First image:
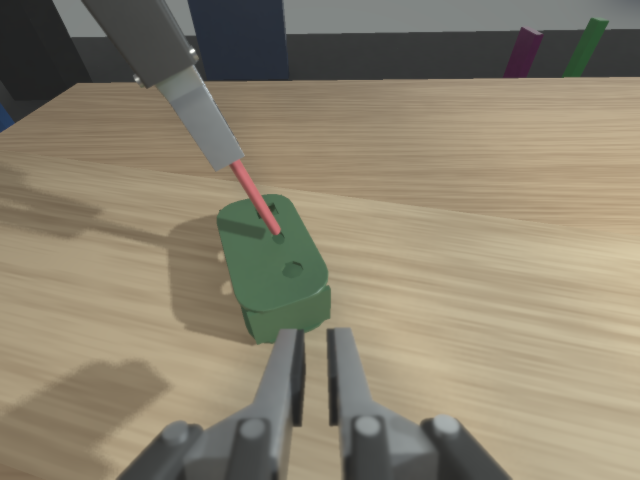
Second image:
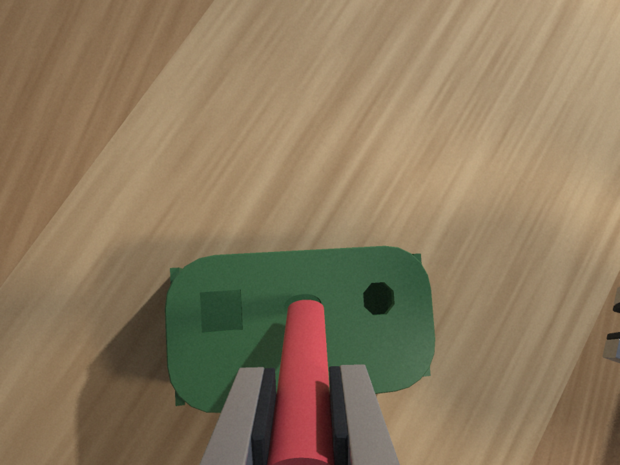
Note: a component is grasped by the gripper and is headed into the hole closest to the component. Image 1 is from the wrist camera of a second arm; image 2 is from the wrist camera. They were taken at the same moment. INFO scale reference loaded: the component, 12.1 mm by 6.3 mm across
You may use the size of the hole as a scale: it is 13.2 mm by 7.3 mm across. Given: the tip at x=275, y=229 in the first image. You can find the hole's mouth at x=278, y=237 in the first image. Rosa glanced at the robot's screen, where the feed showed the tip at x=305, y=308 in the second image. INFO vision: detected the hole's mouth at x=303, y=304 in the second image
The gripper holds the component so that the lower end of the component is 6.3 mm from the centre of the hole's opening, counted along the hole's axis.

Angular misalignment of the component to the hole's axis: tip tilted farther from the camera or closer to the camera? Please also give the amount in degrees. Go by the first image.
closer, 10.2°

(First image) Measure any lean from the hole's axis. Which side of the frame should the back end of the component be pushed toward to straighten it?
Right

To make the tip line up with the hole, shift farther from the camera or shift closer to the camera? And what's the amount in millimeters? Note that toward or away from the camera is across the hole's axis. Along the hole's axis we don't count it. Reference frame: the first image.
closer, 0.2 mm

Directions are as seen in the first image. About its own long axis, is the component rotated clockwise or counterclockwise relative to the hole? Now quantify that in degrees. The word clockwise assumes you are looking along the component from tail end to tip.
0.0°

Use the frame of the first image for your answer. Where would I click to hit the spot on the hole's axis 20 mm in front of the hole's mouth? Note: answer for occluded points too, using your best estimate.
x=274, y=212

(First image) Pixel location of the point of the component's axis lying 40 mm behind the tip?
x=241, y=173

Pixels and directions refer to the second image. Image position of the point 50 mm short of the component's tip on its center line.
x=303, y=389

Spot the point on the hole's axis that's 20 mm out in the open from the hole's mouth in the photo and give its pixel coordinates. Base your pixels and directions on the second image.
x=315, y=308

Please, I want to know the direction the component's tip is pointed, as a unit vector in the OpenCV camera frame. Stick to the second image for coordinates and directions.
[0.01, -0.22, 0.98]

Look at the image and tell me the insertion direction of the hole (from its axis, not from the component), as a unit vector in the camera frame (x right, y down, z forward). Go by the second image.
[-0.21, 0.08, 0.97]

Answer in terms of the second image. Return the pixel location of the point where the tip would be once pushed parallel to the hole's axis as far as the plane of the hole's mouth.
x=302, y=307

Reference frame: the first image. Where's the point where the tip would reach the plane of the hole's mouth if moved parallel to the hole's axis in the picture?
x=276, y=237
